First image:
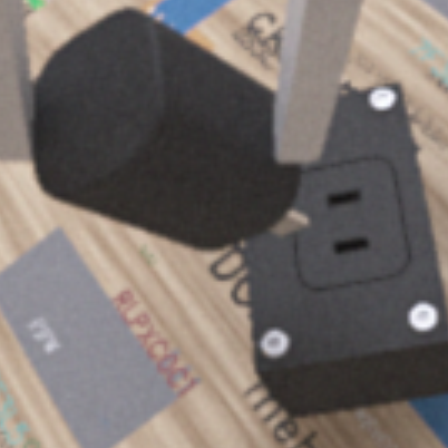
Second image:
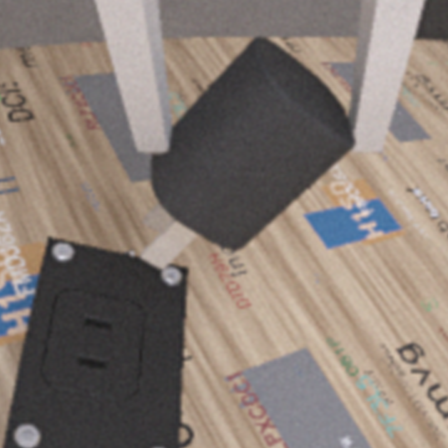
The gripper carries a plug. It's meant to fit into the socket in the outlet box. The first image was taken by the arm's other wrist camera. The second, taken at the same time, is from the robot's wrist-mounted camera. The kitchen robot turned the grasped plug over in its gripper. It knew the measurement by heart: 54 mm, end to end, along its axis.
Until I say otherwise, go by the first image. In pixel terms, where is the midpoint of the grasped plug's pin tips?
(290, 197)
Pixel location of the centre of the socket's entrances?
(347, 221)
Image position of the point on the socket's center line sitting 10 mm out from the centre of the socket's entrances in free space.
(339, 199)
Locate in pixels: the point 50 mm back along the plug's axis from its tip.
(109, 110)
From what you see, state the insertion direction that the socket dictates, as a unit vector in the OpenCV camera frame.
[0.35, 0.40, 0.84]
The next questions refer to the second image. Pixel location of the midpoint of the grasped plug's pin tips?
(151, 244)
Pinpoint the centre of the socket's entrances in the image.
(95, 342)
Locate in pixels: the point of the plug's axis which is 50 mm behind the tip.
(293, 101)
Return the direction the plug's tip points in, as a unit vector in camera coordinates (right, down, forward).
[-0.67, 0.59, 0.46]
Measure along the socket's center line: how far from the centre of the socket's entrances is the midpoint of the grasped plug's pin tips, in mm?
31.4 mm
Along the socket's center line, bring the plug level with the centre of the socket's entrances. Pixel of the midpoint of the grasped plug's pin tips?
(125, 315)
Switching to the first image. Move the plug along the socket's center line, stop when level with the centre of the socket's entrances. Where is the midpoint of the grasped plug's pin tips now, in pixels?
(321, 267)
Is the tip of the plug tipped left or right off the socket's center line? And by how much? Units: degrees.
right, 23°
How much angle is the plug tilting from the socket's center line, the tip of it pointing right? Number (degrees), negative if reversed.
23
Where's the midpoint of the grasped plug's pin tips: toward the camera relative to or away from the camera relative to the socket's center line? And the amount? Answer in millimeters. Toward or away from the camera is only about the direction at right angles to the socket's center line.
toward, 8.8 mm
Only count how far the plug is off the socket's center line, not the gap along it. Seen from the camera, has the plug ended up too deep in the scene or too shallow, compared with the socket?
Too shallow
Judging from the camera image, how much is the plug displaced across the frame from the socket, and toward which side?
9.4 mm toward the left
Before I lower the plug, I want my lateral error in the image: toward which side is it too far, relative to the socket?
The left.
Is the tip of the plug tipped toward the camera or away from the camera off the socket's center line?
away
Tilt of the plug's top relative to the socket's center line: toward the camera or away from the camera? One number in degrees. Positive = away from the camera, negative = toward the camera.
-3
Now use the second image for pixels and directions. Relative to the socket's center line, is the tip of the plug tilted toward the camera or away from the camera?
toward
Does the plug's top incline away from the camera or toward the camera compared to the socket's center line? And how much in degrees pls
away, 12°
